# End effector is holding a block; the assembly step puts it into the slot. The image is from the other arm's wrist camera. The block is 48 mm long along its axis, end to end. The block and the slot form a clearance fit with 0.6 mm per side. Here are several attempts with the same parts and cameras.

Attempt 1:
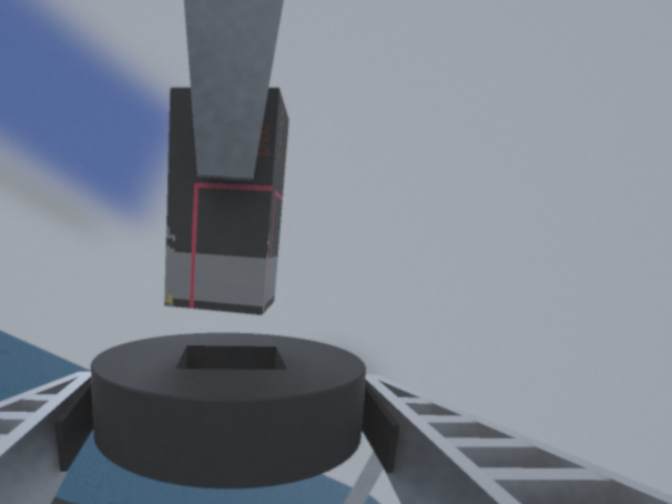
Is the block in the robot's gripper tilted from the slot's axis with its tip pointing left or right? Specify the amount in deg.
3° left

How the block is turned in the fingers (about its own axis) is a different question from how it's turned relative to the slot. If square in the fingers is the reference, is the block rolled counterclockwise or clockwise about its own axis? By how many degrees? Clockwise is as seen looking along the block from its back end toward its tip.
12° clockwise

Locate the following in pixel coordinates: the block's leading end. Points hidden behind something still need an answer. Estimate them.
(223, 304)

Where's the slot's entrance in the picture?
(231, 356)

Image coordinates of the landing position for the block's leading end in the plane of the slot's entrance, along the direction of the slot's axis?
(223, 350)

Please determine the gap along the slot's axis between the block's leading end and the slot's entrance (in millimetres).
12

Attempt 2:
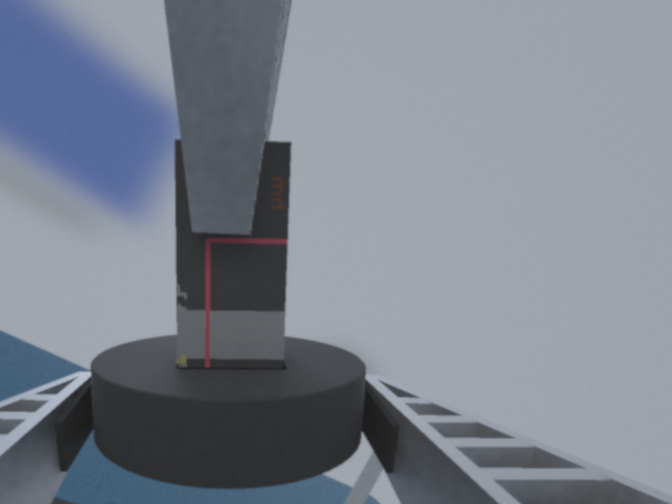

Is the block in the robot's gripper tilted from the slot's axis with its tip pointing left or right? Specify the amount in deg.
0°

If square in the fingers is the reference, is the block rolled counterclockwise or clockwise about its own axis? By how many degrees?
4° counterclockwise

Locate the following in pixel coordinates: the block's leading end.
(230, 355)

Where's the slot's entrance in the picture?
(231, 356)

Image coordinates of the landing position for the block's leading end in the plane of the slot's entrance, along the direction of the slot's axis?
(230, 356)

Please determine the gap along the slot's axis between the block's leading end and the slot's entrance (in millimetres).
0

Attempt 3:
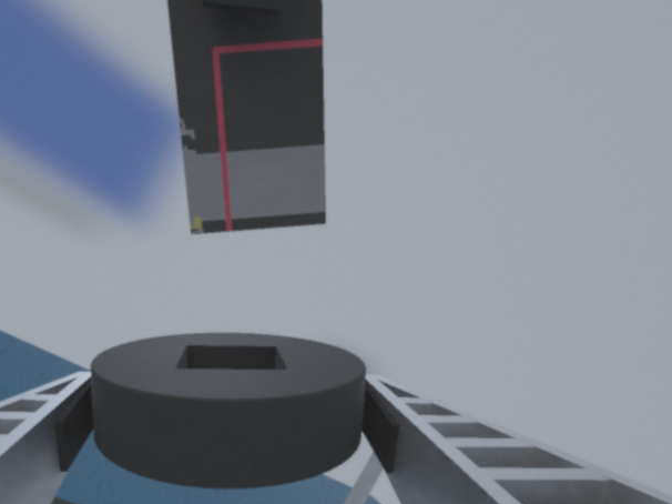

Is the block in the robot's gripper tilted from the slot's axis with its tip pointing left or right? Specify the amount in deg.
5° right

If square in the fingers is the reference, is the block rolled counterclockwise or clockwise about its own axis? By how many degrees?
1° clockwise

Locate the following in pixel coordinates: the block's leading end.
(254, 227)

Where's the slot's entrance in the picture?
(231, 356)

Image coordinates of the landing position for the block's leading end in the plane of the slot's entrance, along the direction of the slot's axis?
(251, 374)

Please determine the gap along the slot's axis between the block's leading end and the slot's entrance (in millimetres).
31

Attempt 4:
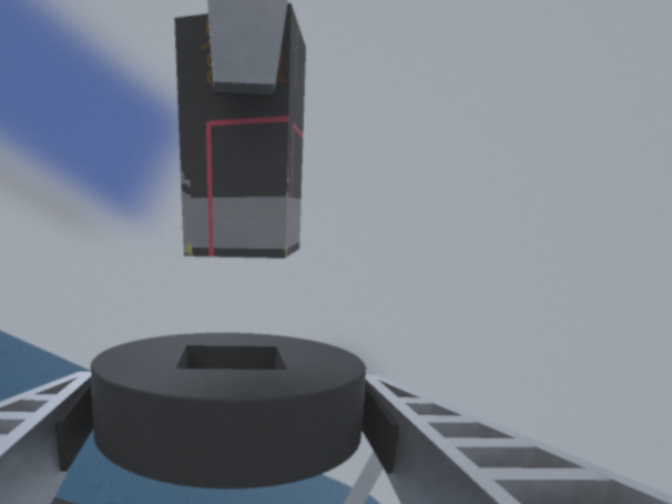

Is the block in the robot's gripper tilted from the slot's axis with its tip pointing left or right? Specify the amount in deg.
1° right

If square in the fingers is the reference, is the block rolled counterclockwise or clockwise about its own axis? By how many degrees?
16° clockwise

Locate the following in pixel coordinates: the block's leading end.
(245, 252)

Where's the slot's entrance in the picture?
(231, 356)

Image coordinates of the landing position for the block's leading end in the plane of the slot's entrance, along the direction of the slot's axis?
(244, 352)

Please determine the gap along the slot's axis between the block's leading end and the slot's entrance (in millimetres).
26

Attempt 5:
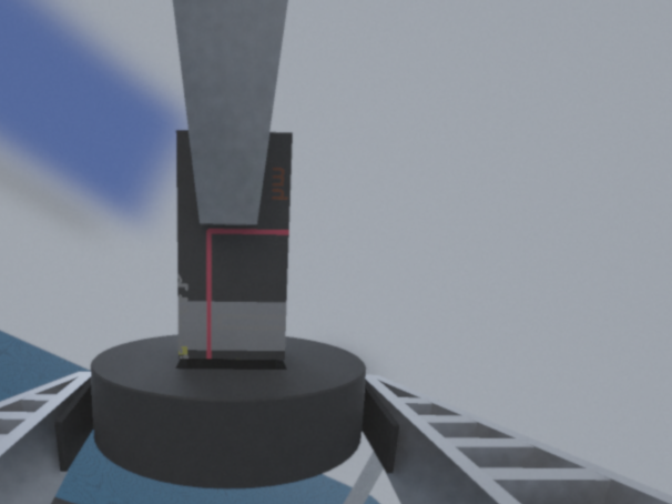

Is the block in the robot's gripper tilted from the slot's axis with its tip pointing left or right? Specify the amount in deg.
0°

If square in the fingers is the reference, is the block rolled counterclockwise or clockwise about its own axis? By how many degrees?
0°

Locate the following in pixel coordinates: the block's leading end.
(231, 348)

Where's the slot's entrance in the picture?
(231, 356)

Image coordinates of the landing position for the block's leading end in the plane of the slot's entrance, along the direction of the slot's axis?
(231, 356)

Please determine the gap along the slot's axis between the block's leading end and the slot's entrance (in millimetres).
2

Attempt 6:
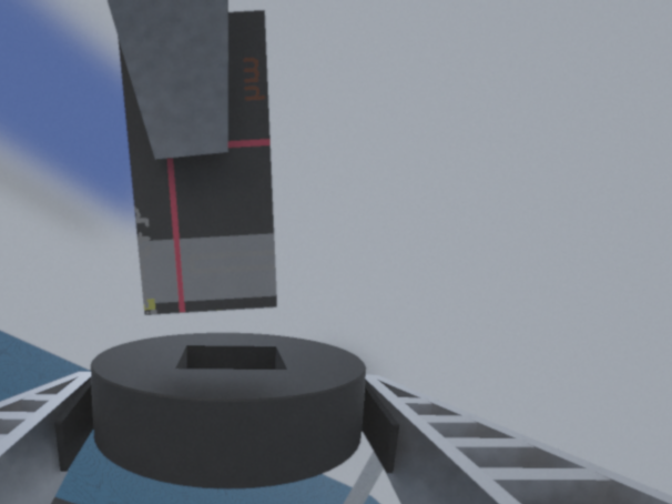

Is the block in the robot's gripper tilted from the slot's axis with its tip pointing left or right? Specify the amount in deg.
4° right

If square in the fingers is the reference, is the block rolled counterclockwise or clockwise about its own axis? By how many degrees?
0°

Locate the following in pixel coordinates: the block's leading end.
(213, 304)

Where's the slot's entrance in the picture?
(231, 356)

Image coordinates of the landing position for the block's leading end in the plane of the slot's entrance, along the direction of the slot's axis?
(213, 374)

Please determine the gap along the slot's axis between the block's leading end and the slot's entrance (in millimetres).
15

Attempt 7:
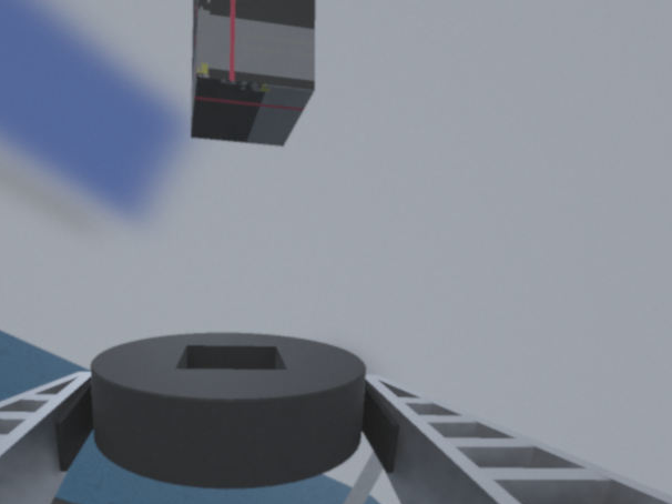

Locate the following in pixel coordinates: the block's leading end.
(246, 116)

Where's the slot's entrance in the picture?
(231, 356)

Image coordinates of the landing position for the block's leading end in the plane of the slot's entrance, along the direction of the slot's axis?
(242, 357)

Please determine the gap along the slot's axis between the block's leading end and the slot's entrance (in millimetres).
56
